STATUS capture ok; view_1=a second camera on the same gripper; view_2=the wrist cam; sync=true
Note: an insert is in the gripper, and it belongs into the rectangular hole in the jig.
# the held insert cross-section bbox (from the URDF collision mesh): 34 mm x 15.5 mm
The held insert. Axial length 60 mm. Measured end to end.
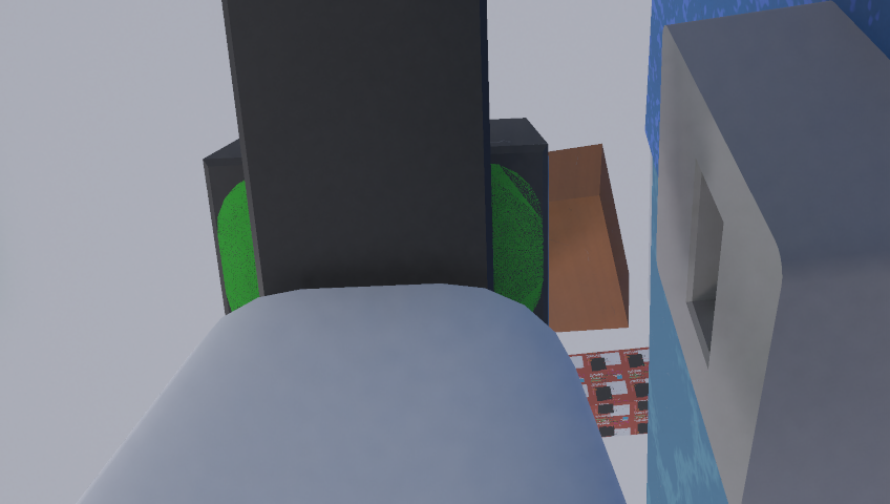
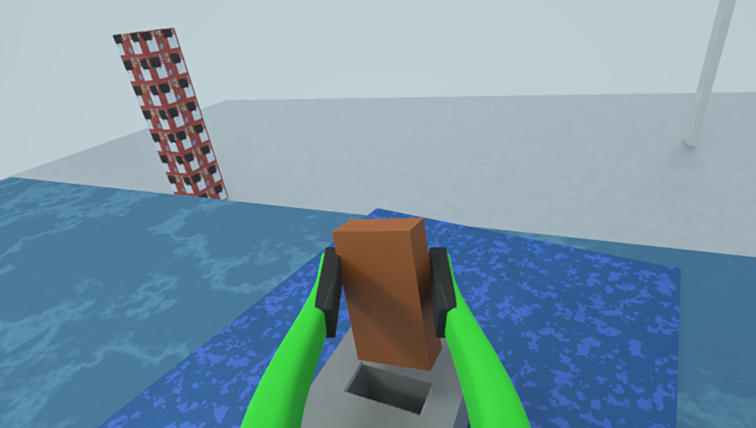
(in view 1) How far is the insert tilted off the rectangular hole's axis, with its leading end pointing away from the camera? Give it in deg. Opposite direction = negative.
-13
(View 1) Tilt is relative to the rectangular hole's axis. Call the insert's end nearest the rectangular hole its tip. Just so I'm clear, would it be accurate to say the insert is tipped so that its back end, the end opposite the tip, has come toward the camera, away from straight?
No
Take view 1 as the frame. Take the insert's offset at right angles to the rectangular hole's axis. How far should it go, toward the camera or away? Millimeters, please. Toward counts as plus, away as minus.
+2.0 mm
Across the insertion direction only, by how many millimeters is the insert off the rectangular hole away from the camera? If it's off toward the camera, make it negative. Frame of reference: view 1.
+2.0 mm
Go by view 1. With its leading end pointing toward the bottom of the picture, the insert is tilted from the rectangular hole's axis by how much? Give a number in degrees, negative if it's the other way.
1
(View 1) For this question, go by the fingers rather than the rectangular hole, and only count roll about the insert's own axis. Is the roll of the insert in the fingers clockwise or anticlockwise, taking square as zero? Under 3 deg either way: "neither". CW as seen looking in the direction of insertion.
clockwise
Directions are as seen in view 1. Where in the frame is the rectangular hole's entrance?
[702, 267]
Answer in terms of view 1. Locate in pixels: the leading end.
[615, 238]
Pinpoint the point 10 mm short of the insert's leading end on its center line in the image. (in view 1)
[564, 244]
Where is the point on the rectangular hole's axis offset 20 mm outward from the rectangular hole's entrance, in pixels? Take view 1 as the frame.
[594, 279]
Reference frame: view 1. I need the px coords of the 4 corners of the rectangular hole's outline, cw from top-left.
[696, 165], [721, 223], [707, 362], [687, 301]
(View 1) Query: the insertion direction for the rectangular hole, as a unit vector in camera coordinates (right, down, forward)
[0.99, -0.12, -0.12]
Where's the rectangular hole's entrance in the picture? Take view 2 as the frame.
[389, 386]
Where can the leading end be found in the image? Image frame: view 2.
[399, 354]
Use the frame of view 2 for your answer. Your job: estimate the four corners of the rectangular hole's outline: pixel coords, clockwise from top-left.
[362, 362], [432, 382], [419, 413], [346, 390]
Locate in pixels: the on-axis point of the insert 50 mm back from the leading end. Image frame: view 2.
[381, 248]
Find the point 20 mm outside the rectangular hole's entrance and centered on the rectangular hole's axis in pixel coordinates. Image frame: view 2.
[384, 354]
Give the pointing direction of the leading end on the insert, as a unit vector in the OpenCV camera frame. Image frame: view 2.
[0.16, 0.95, 0.27]
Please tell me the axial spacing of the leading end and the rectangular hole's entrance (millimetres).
14.9 mm
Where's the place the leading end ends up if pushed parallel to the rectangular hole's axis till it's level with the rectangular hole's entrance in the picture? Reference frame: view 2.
[402, 377]
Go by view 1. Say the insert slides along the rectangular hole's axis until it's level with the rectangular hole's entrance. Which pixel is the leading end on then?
[695, 229]
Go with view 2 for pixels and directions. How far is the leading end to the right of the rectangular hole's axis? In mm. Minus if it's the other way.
6.6
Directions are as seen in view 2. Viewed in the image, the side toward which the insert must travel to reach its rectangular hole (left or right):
Left
